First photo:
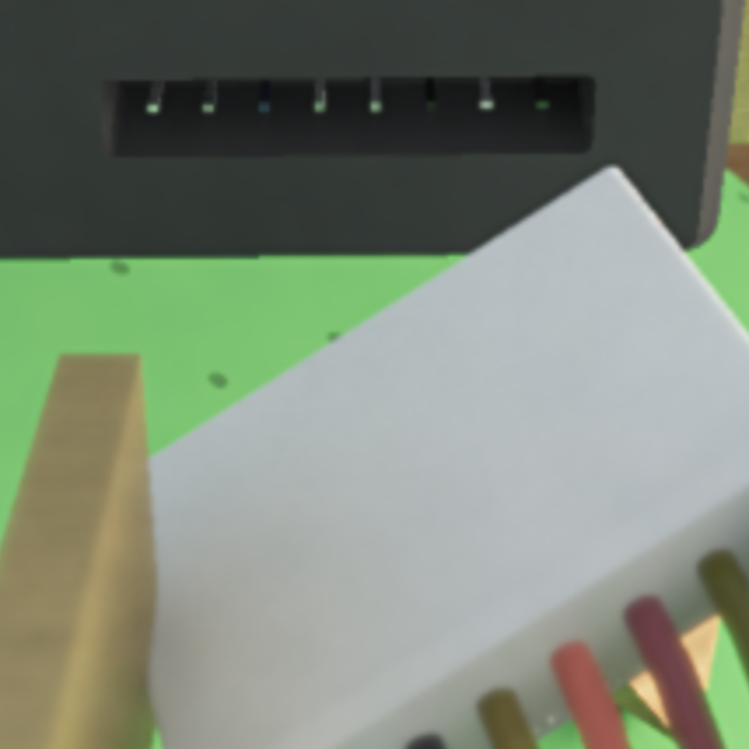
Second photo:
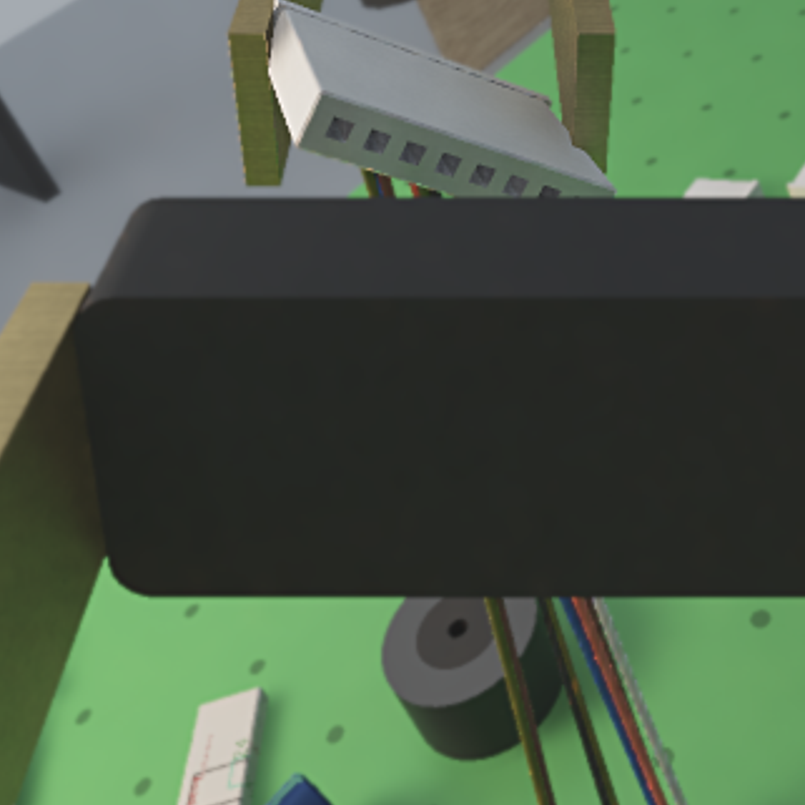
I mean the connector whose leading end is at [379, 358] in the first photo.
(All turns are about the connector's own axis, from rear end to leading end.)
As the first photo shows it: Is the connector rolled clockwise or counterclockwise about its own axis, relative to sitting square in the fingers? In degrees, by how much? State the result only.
27° counterclockwise

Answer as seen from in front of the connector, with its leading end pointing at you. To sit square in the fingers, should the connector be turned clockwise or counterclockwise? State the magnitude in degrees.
27° counterclockwise

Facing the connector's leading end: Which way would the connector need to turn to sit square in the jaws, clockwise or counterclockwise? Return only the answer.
counterclockwise

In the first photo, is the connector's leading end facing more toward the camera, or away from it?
away
